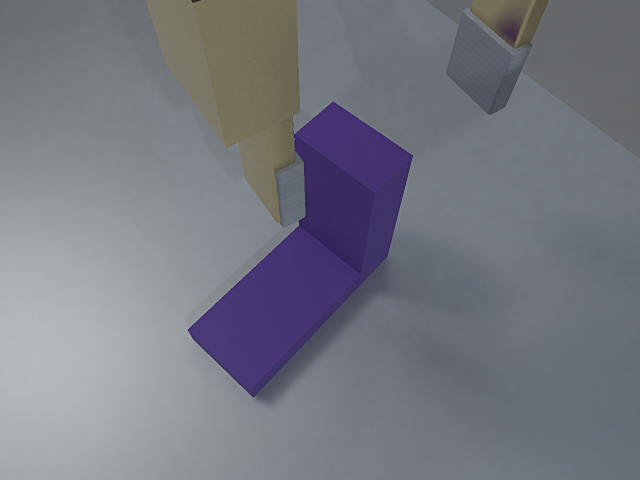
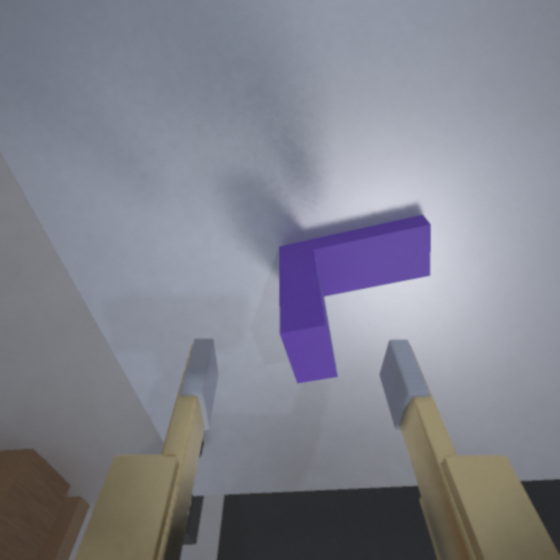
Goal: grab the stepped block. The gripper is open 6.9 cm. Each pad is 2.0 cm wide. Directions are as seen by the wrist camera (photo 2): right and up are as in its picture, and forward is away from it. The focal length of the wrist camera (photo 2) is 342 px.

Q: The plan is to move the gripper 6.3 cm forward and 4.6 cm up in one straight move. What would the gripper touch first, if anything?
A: The stepped block

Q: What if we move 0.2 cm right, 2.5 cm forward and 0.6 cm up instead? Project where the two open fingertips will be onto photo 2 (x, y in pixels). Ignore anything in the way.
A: [229, 332] and [370, 333]

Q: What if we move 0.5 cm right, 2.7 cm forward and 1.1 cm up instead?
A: [237, 321] and [377, 322]
